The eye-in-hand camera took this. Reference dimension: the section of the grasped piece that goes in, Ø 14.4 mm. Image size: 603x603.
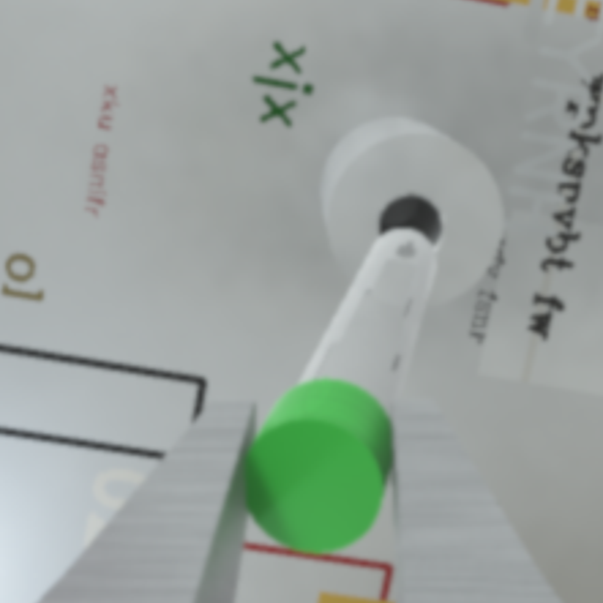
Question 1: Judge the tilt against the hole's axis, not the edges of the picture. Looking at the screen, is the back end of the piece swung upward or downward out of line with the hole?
downward

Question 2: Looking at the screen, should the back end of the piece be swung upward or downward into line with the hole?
upward

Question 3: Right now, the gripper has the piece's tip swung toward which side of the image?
Right

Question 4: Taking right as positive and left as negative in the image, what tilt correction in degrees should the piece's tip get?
-12°

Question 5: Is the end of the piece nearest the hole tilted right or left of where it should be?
right

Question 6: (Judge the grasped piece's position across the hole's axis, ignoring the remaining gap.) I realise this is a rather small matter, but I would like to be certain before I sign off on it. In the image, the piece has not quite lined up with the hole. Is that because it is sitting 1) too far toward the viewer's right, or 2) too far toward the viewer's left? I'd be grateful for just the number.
2

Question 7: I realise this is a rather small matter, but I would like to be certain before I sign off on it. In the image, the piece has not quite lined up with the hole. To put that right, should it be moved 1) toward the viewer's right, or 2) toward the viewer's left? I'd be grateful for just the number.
1

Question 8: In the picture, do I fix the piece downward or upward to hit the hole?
Fix it upward in the picture.

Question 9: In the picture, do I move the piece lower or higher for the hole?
Move it higher in the picture.

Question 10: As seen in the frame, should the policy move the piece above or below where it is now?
Above
